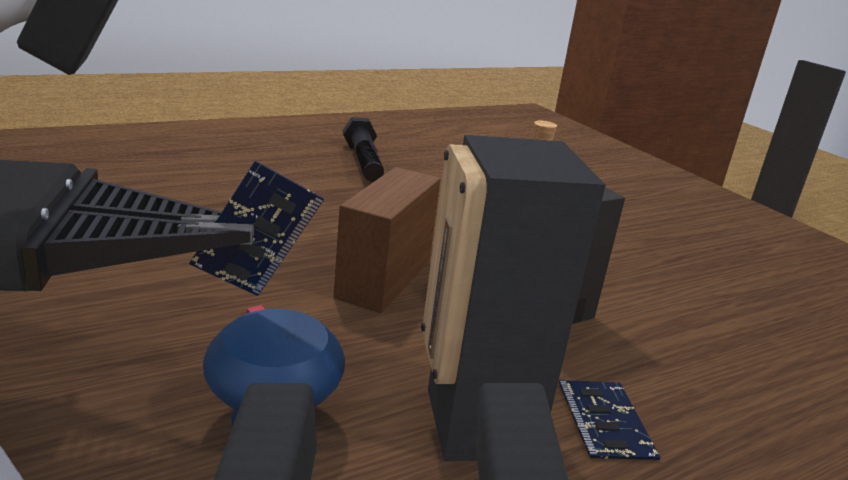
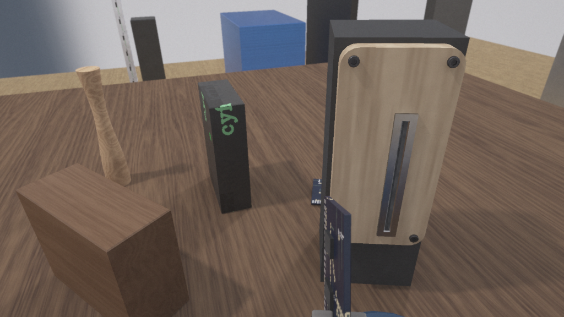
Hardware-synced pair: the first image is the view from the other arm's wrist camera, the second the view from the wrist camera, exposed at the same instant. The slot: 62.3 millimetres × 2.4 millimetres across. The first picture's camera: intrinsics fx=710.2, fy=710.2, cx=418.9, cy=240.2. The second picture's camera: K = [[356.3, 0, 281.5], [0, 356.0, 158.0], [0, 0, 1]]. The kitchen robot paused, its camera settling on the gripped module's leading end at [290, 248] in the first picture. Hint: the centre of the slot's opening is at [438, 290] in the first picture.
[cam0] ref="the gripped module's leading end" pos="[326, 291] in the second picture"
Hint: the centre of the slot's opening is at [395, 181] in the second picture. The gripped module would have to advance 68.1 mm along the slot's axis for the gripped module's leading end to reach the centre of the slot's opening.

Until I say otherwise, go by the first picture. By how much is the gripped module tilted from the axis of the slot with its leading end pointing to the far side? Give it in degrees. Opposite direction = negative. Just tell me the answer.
19

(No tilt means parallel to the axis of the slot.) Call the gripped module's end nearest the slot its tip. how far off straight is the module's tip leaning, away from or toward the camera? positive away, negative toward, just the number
+19°

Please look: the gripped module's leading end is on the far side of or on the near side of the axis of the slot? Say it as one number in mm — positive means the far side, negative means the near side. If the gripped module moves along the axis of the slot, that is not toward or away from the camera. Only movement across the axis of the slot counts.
30.6

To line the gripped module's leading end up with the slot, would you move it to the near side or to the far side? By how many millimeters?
30.6 mm to the near side

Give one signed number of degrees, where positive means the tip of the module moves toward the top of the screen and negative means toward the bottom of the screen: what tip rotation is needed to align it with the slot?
24

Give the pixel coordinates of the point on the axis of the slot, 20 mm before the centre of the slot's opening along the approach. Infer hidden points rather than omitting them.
[395, 289]

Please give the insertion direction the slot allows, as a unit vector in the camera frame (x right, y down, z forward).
[0.98, 0.04, 0.17]

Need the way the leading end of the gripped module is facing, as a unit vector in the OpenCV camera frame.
[0.79, 0.44, 0.42]

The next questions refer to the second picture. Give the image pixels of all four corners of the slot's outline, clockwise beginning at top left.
[402, 122], [408, 122], [389, 230], [384, 230]

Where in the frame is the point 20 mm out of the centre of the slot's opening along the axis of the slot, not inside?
[404, 206]

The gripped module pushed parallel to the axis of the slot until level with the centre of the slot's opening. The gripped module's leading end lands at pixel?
[321, 177]

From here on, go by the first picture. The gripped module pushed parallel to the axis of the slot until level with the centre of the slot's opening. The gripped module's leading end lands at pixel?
[427, 253]
